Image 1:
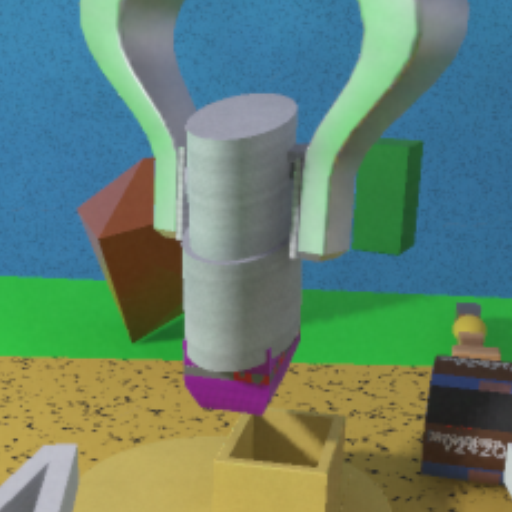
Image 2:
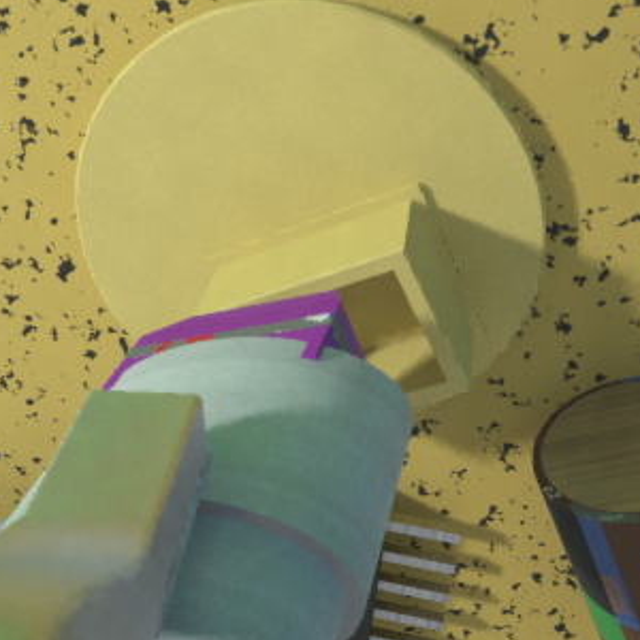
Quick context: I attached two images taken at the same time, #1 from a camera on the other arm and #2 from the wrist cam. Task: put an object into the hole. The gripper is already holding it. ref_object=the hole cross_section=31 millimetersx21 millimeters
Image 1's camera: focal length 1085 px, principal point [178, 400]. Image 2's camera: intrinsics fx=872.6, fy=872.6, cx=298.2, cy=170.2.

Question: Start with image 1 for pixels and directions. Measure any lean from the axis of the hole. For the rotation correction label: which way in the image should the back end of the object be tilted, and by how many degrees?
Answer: Right, 2°
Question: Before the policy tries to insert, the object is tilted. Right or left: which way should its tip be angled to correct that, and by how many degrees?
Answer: Left, 2 degrees
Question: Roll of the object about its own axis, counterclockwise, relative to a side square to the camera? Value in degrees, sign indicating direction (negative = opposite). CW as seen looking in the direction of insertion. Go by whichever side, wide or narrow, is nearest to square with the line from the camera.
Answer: -16
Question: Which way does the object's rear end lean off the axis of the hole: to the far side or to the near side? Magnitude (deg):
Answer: 7° to the near side
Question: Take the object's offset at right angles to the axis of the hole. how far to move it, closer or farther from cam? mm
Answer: closer, 1 mm
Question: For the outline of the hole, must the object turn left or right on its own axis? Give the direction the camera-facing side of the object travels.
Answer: Right
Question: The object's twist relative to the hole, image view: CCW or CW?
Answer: CW
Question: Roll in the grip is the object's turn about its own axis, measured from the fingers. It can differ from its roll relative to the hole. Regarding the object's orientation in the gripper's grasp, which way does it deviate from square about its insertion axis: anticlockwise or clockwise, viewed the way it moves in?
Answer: Anticlockwise
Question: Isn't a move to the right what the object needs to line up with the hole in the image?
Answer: Yes
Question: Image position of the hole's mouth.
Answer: [283, 436]
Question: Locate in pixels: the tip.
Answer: [244, 389]
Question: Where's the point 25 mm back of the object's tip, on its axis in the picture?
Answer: [243, 294]
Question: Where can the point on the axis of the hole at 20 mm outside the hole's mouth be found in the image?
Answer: [287, 360]
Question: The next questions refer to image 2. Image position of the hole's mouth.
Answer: [329, 354]
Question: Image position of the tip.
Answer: [281, 348]
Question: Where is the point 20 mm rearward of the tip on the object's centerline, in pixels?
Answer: [231, 446]
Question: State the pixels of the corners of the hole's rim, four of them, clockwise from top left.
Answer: [214, 328], [393, 269], [447, 381], [272, 430]
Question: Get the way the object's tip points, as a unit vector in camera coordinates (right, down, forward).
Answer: [0.29, -0.42, 0.86]
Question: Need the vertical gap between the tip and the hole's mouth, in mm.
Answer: 12
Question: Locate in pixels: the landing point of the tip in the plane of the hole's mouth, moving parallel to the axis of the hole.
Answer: [297, 304]
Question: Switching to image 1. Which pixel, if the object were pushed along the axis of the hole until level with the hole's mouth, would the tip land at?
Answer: [243, 433]
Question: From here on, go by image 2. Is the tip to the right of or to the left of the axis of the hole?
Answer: Left
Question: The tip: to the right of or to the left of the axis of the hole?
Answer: Left
